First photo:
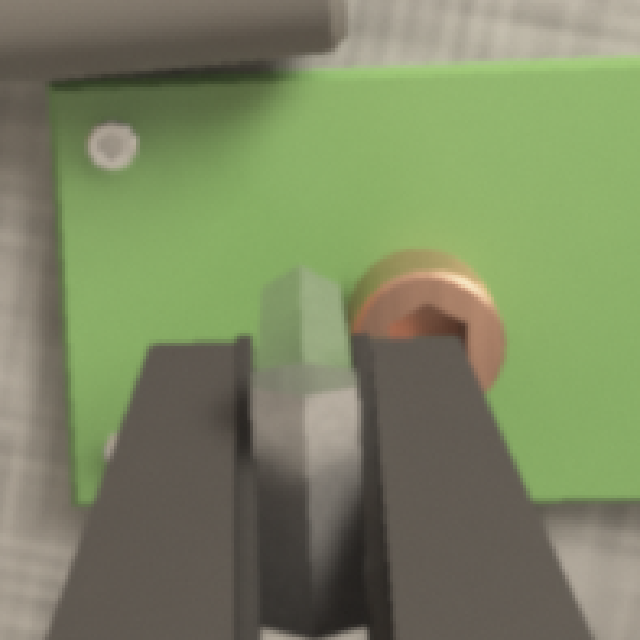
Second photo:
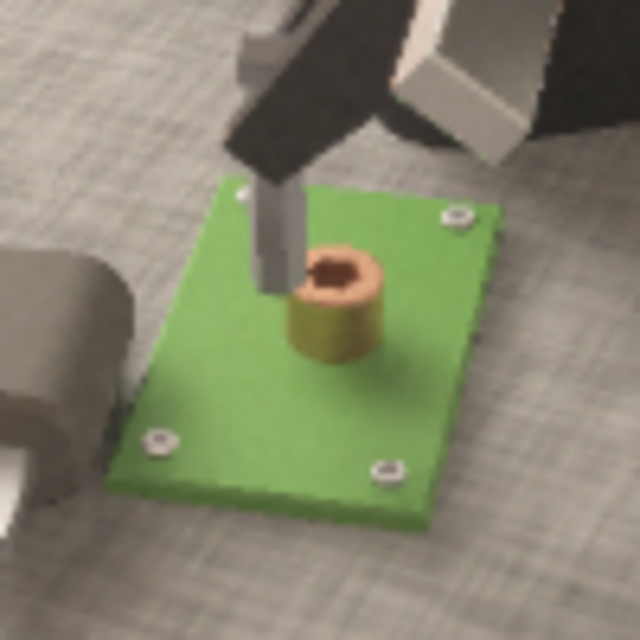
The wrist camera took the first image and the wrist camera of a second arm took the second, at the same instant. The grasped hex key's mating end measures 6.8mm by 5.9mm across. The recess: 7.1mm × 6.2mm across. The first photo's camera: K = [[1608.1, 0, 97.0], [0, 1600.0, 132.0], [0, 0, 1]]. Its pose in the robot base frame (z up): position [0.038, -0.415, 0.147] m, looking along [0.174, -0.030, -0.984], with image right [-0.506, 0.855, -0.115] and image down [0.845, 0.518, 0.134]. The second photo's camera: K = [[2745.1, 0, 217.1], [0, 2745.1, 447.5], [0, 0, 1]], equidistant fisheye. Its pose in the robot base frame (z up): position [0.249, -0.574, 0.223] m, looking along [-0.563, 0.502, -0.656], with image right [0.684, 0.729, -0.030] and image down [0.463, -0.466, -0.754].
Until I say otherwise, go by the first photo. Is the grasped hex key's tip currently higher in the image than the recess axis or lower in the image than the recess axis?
higher
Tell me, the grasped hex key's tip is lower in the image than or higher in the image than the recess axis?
higher
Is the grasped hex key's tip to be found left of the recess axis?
yes
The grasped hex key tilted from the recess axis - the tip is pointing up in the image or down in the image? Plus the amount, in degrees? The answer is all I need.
0°
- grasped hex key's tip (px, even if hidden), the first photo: (301, 307)
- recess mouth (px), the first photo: (428, 346)
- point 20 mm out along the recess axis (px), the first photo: (454, 425)
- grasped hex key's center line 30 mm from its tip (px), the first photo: (305, 431)
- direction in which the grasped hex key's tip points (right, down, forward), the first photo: [0.12, -0.13, 0.98]
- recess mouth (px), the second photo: (334, 273)
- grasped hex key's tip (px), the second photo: (278, 282)
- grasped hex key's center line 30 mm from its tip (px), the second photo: (273, 69)
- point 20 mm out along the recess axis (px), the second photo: (333, 137)
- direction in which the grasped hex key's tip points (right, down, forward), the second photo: [0.03, 0.75, 0.66]
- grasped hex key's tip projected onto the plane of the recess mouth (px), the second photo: (278, 318)
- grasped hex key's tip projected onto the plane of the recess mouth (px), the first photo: (300, 290)
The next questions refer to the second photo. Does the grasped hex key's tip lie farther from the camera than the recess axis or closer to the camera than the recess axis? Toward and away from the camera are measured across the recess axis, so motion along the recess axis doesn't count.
closer
